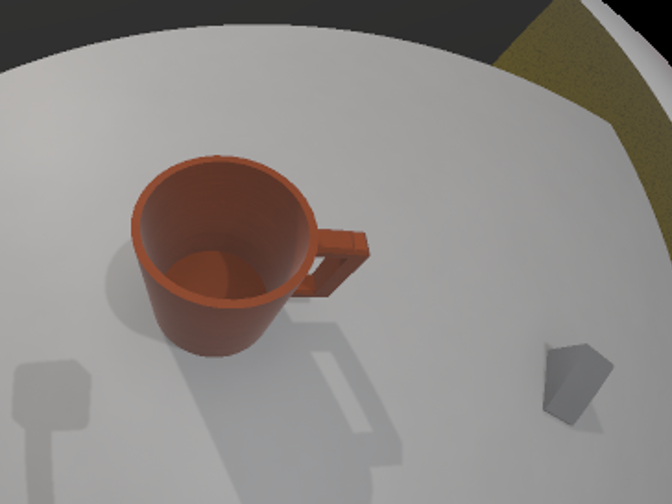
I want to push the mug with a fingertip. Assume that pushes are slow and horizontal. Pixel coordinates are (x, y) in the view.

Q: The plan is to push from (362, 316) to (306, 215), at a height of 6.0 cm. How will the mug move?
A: It slides, and turns counterclockwise by about 30° (seen from above).
